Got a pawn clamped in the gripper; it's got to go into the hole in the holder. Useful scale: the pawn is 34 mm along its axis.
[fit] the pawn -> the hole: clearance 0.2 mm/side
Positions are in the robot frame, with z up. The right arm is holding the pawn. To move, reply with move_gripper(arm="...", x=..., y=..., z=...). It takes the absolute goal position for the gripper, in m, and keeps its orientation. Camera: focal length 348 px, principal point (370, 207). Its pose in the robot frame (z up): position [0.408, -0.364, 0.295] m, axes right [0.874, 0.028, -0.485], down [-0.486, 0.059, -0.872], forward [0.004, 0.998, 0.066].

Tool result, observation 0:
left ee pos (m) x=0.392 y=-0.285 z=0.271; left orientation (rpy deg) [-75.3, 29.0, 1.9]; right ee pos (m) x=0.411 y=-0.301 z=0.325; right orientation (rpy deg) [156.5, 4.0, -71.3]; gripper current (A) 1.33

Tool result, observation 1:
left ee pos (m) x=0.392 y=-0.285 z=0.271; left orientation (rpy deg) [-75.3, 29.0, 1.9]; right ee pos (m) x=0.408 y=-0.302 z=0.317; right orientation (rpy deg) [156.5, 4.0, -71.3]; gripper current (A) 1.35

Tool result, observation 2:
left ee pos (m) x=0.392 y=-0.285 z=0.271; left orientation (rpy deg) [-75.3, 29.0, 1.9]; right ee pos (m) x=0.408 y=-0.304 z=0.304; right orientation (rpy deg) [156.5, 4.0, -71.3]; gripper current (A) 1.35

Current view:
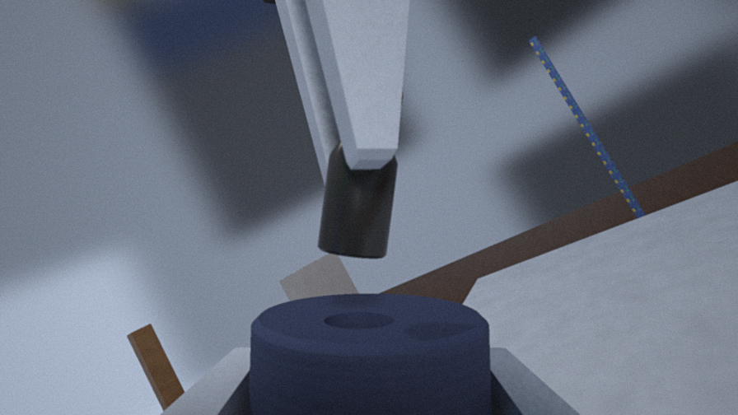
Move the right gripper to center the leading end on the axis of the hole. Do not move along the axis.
move_gripper(arm="right", x=0.409, y=-0.302, z=0.303)
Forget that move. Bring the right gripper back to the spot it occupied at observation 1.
move_gripper(arm="right", x=0.408, y=-0.302, z=0.317)
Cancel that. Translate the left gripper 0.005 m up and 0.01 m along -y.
move_gripper(arm="left", x=0.392, y=-0.295, z=0.276)
